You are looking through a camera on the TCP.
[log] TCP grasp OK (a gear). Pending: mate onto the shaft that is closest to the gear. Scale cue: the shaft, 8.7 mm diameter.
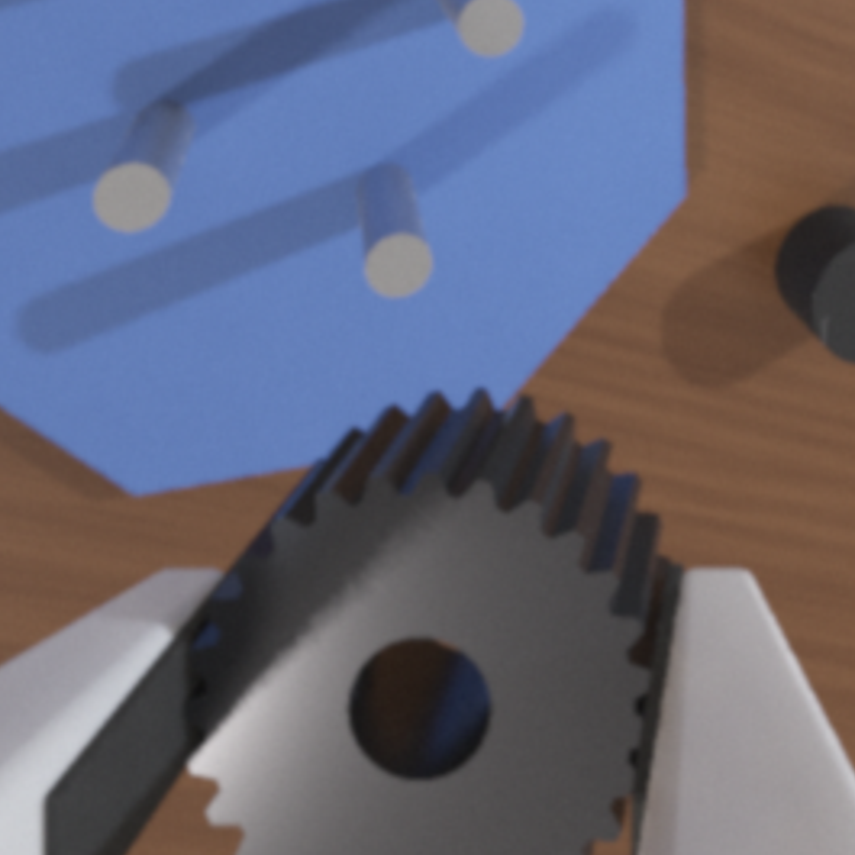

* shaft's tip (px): [399, 265]
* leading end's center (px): [471, 589]
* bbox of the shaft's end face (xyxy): [365, 234, 432, 297]
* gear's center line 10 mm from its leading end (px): [436, 671]
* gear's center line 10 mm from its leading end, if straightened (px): [489, 675]
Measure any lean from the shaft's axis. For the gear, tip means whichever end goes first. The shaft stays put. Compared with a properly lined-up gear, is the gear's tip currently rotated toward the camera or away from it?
The tip is rotated 7.4° away from the camera.
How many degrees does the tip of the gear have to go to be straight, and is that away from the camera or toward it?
7.4°, toward the camera
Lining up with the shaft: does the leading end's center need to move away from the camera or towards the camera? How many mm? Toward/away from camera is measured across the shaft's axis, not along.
away, 3.6 mm
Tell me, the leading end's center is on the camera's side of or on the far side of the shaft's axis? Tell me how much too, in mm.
camera's side, 3.6 mm
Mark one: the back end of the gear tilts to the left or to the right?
left
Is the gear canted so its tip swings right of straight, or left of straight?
Right
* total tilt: 20.2°
